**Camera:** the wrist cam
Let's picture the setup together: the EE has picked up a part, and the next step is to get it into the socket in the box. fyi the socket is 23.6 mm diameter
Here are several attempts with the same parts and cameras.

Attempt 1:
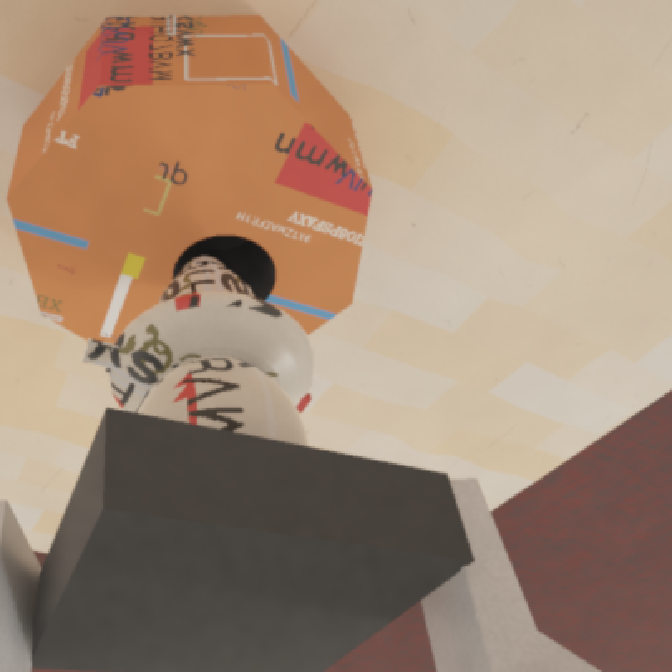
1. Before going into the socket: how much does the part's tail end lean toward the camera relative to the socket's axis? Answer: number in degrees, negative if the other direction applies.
0
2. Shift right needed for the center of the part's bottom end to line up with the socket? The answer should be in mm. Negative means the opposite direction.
+4
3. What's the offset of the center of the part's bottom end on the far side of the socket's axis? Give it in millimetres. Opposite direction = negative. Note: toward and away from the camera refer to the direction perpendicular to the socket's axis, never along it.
-2
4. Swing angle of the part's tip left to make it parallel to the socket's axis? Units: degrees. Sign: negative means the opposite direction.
-2
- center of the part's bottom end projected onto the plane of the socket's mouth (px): (204, 271)

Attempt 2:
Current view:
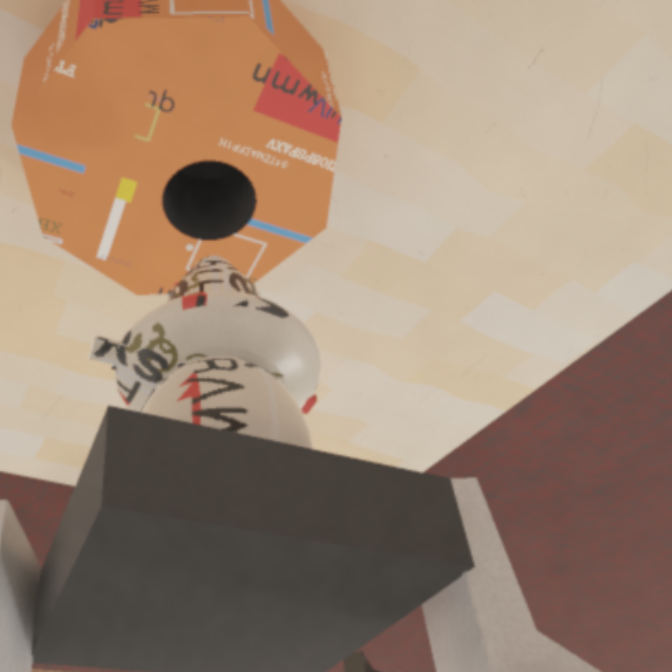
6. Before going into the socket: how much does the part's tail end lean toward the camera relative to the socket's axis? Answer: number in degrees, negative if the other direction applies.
+3
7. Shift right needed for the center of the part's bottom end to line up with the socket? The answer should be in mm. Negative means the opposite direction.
0
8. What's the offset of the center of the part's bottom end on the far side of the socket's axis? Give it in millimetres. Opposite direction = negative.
-4
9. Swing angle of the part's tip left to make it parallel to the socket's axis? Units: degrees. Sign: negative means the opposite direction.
0
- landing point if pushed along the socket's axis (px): (208, 190)

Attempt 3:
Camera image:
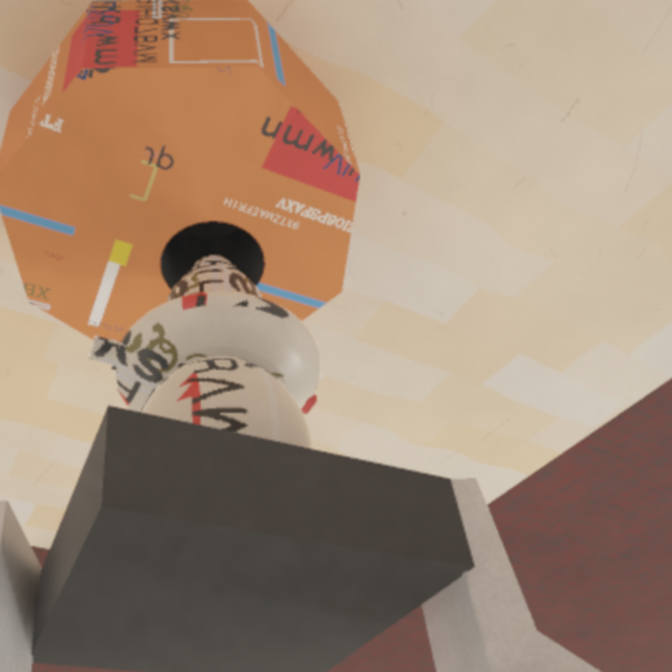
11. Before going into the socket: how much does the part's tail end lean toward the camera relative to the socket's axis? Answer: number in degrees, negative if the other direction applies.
0
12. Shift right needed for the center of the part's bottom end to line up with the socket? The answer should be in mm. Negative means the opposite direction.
0
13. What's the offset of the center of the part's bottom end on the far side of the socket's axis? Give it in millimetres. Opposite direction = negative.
0
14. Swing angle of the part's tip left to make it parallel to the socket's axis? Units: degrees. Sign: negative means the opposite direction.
0
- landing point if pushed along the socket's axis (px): (212, 266)

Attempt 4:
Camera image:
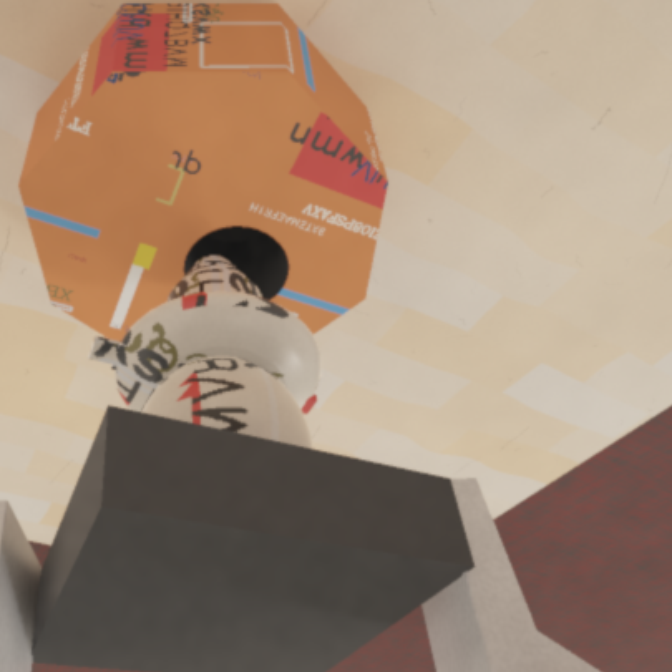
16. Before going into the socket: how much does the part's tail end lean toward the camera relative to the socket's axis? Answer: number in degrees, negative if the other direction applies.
0
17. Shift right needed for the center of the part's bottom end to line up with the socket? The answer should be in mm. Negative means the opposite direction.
+5
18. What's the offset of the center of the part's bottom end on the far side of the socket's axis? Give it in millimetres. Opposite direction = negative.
0
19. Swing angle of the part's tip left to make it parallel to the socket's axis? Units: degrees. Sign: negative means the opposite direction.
-1
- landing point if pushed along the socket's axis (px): (213, 271)

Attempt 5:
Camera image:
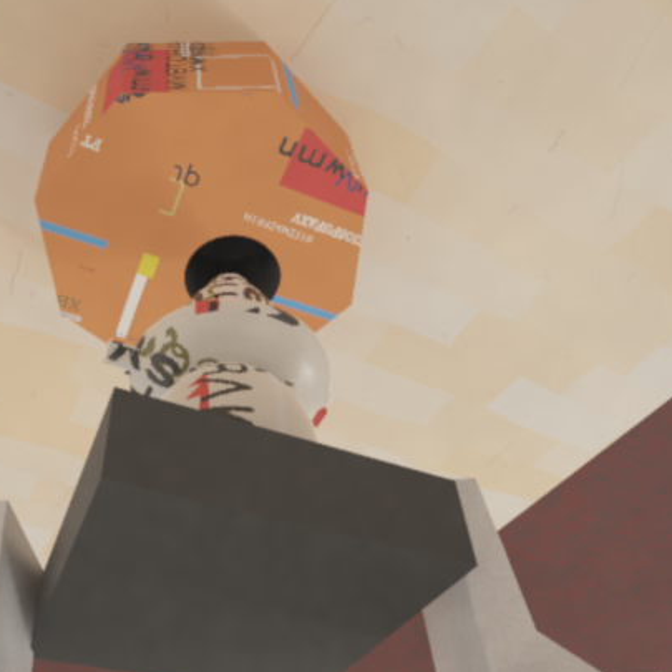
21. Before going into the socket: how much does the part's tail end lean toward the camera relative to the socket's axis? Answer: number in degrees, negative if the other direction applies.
-1
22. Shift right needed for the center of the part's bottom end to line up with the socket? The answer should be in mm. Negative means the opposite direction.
+1
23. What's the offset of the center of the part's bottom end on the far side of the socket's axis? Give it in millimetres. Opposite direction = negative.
-4
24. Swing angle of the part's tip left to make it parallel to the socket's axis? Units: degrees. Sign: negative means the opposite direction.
+3
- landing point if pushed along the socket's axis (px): (227, 263)

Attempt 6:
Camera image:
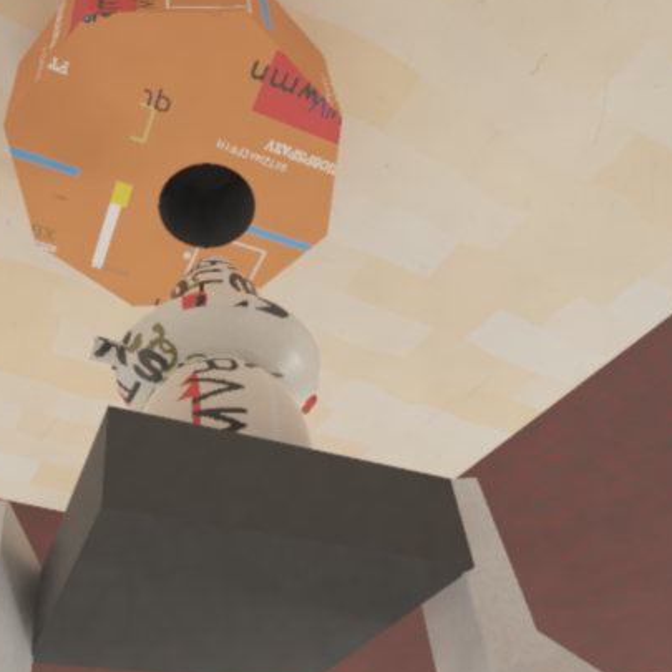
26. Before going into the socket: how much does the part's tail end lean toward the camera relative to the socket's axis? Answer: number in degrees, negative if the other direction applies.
0
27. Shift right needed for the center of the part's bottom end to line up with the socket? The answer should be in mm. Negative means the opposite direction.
-1
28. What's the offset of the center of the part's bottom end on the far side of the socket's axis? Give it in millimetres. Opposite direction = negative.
0
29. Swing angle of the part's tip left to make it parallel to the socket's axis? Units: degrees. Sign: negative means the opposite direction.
0
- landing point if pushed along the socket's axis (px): (209, 208)
